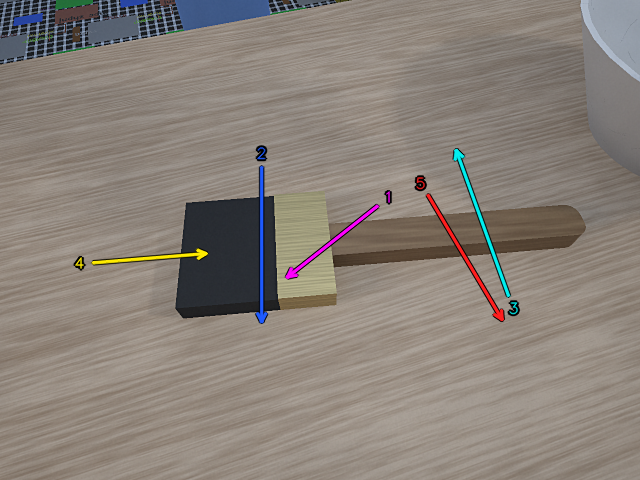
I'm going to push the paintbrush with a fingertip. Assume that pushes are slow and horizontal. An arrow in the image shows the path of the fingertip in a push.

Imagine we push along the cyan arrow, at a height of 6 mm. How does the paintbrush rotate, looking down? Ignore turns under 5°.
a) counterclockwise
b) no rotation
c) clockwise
a
